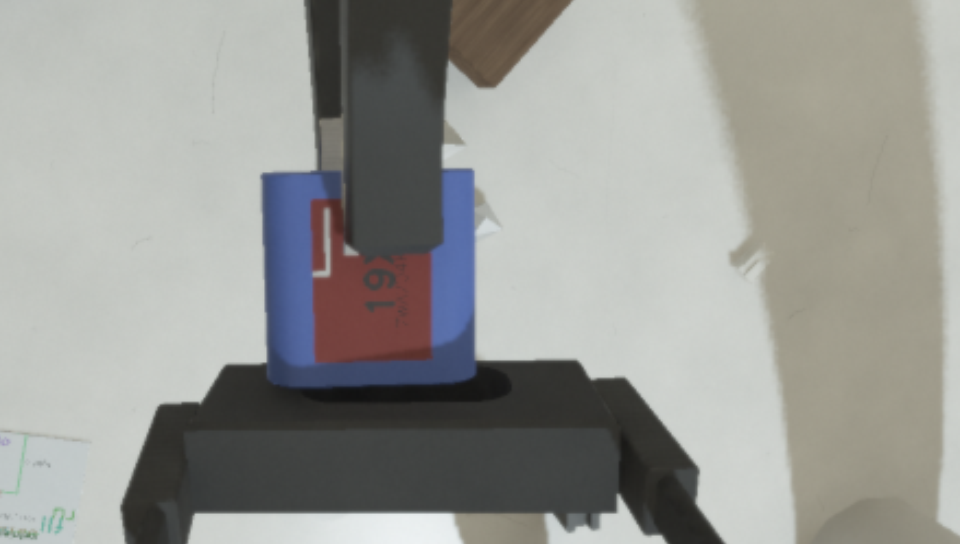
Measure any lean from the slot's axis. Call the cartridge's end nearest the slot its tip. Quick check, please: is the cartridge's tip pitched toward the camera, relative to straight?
Yes
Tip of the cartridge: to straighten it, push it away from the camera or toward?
Away
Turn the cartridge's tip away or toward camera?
away
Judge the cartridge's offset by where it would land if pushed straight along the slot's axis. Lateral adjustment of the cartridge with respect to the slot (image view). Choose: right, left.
Right
